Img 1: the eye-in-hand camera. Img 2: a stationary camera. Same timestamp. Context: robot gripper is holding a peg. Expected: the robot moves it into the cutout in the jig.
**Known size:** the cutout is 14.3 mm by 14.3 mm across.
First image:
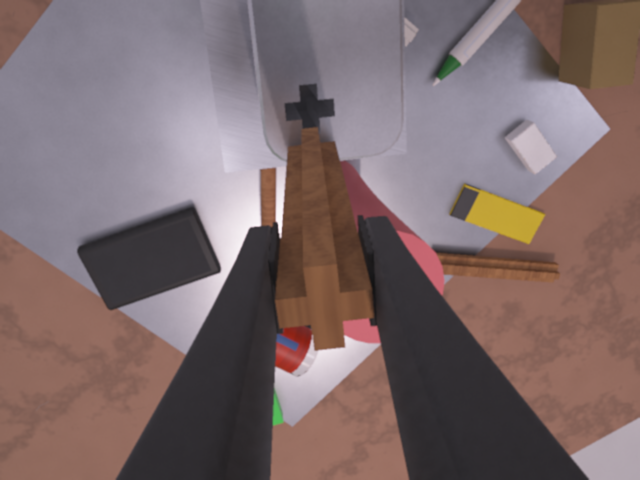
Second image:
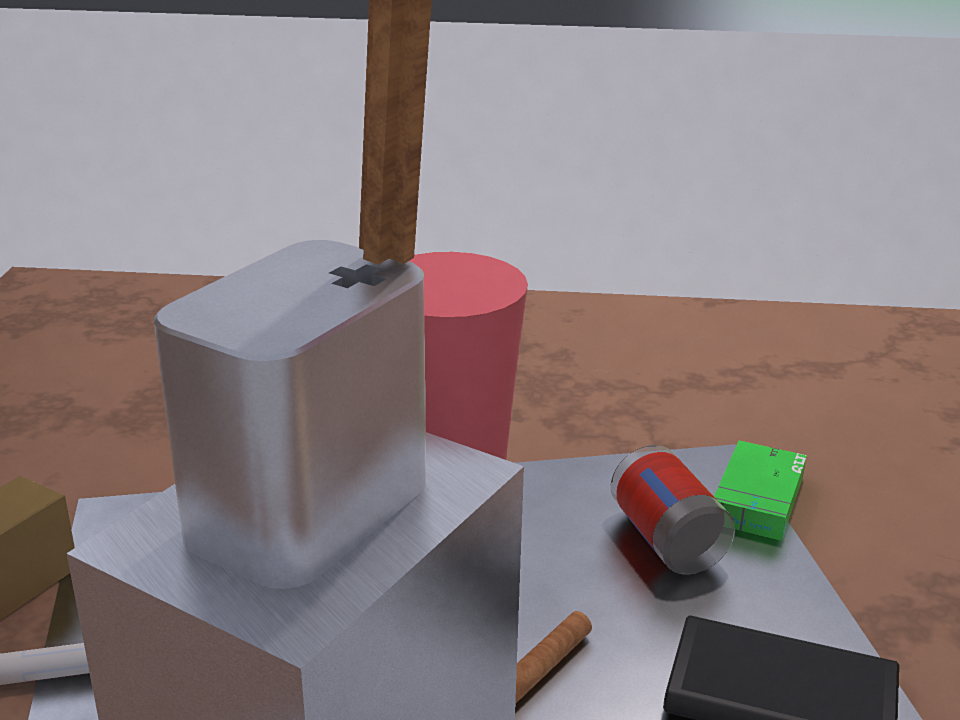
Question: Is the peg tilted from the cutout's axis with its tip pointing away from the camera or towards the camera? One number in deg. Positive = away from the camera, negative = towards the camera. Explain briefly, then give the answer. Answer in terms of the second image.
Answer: If it were straight, the peg would be seen about 67° from end-on
It's seen about 65° from end-on
Its tail end leans 67 - 65 = 2° towards the camera, so its tip points away from the camera
Final answer: 2

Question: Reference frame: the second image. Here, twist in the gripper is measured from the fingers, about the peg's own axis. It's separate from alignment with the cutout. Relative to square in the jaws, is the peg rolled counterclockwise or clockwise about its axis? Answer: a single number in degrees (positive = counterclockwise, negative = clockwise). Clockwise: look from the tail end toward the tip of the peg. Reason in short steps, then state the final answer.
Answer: Across its tip, its midline runs from (364,245) to (409,260)
Square in the fingers, that would run from (364,244) to (408,261)
So it's rolled about 2° counterclockwise
Final answer: 2

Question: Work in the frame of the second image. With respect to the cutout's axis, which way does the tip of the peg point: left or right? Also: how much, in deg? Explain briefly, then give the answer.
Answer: Tip at (386,253)
50 mm back along its center line: (397,59)
If it were straight, that would be at (381,55)
The difference has a component of 15.7 px right
At about 4.28 px/mm, that's 15.7 / 4.28 = 3.7 mm
Its tail end leans asin(3.7 / 50) = 4° that way, so its tip points left
Final answer: 4° left

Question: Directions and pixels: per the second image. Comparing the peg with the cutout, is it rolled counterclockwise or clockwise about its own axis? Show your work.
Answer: Across its tip, its midline runs from (364,245) to (409,260)
Matched to the cutout, that would run from (364,244) to (408,261)
So it's rolled about 2° counterclockwise
Final answer: counterclockwise

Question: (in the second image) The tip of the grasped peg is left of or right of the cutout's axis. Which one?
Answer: right

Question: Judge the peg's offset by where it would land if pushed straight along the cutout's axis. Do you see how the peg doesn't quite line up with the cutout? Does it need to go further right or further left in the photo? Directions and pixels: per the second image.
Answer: It needs to go further left.

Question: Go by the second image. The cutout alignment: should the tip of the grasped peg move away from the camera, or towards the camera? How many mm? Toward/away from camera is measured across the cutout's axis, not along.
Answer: 9.0 mm towards

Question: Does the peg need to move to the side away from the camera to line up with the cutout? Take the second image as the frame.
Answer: No
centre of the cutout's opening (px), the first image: (309,109)
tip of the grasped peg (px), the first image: (312,151)
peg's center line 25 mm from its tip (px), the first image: (314,176)
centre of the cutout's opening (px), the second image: (357,276)
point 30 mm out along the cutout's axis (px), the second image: (352,159)
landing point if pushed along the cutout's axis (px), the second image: (386,261)
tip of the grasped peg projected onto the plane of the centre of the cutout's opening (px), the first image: (311,149)

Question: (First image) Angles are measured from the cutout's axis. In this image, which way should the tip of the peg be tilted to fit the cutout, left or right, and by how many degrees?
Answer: Left, 5 degrees

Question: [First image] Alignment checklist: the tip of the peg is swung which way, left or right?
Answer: right

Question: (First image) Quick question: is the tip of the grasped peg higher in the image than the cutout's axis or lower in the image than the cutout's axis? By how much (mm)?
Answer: 11.7 mm lower

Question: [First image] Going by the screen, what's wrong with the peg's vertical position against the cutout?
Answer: It's low
